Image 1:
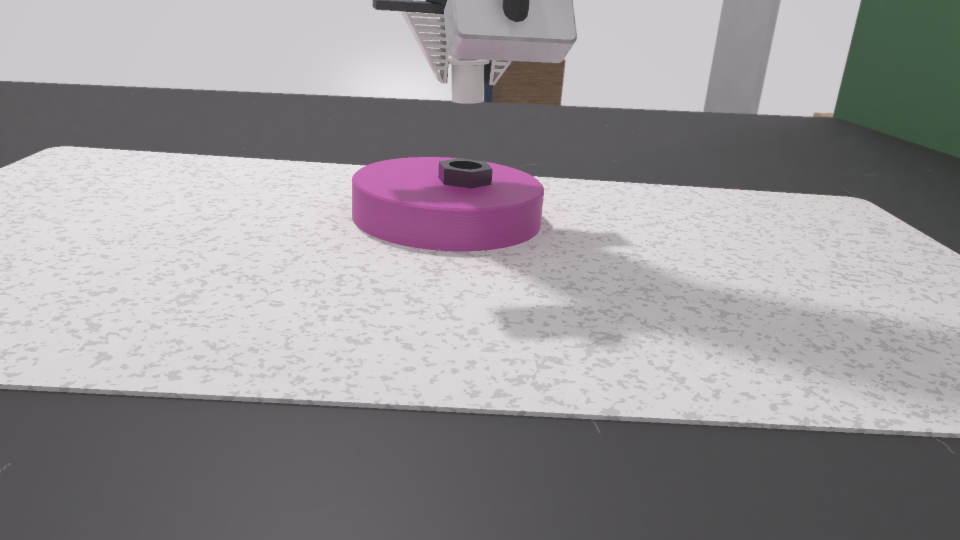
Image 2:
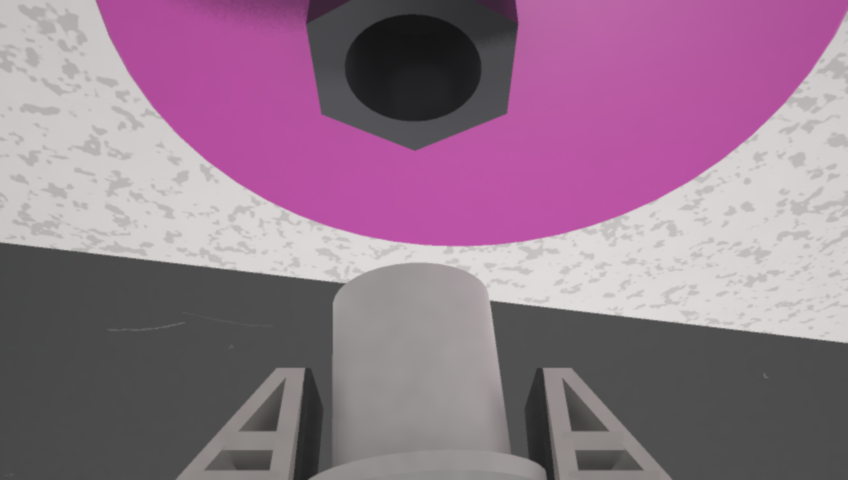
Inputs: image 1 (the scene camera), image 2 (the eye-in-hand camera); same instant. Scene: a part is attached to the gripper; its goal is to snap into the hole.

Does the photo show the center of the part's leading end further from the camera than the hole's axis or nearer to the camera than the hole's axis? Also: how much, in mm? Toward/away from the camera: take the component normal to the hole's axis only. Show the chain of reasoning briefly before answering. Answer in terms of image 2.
Image 2: leading end at (411, 304), hole at (413, 72)
Image 1: leading end at (467, 100), hole at (465, 164)
Let g be the gap along the axis, d the offset away from image 2's camera, and s the offset to the right in image 2
s ≈ 0.2 mm
In image 2 it looks 30.9 mm out along the axis: 0.65 g + 0.76 d = 30.9
In image 1 it looks 42.2 mm out along the axis: 0.97 g + 0.24 d - 0.05 s = 42.2
Solving: g = 42.4 mm, d = 4.4 mm
Answer: Further, 4.4 mm

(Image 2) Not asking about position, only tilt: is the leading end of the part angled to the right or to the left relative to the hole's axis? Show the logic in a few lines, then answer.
Leading end at (411, 304)
20 mm back along its center line: (421, 450)
If it were straight, that would be at (409, 449)
The difference has a component of 11.4 px to the right
At about 8.33 px/mm, that's 11.4 / 8.33 = 1.4 mm
Its rear end leans asin(1.4 / 20) = 4° that way, so its leading end points to the left
Answer: Left
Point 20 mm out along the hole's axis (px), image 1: (467, 135)
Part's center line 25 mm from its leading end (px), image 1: (467, 62)
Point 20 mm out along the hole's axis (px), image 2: (411, 161)
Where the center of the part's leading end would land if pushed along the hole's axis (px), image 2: (414, 92)
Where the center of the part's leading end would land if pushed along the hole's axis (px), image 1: (464, 163)

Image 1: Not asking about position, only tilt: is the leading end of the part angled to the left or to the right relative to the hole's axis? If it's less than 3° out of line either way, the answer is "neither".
Right

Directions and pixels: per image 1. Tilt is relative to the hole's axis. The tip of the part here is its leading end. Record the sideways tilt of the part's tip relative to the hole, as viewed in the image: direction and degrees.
Right, 4°

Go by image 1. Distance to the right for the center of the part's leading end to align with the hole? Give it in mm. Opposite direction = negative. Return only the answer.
1.1

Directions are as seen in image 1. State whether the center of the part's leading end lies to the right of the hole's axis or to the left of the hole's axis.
Left
